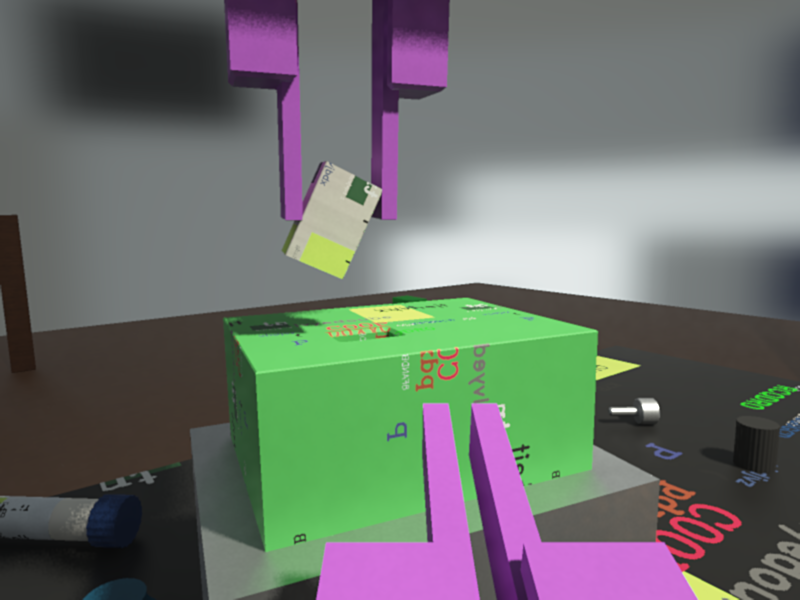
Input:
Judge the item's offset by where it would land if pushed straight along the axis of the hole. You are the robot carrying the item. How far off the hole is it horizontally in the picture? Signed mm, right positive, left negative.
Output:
-13.5 mm

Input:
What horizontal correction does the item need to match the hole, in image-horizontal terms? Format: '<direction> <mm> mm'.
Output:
right 13.5 mm

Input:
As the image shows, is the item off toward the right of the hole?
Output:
No

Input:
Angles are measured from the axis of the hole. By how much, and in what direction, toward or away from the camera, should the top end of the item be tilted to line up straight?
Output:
2° toward the camera

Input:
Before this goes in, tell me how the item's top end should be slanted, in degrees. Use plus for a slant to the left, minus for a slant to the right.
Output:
+26°

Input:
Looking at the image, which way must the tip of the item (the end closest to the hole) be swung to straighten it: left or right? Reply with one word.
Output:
right
